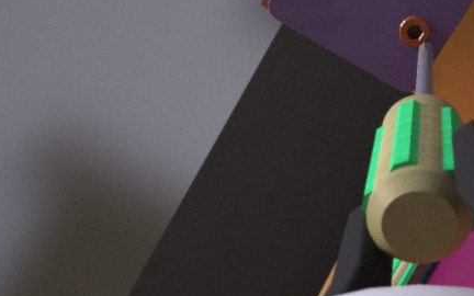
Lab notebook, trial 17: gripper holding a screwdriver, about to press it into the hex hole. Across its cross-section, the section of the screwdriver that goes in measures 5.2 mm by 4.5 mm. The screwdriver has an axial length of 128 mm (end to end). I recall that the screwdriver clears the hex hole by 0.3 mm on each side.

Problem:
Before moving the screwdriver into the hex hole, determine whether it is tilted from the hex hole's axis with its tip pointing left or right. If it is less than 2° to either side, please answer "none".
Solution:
none

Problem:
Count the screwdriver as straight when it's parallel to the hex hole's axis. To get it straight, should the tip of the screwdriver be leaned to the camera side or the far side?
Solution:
Lean it 2° to the camera side.

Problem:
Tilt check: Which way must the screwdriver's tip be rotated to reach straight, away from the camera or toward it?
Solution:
The tip must be rotated 2° toward the camera.

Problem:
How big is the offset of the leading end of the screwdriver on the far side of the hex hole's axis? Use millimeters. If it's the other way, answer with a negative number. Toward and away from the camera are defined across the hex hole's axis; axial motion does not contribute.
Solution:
4

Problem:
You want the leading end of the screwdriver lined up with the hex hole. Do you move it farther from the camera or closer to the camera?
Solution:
Closer

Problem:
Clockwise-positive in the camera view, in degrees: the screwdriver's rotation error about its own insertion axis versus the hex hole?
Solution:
18°
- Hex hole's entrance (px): [414, 32]
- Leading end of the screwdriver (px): [426, 48]
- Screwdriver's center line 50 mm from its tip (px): [424, 94]
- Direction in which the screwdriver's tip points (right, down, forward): [0.01, -0.41, 0.91]
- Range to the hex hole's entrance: 25.9 cm
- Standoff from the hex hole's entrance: 5 mm
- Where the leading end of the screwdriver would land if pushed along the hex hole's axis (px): [426, 44]
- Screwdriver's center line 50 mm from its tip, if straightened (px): [425, 99]
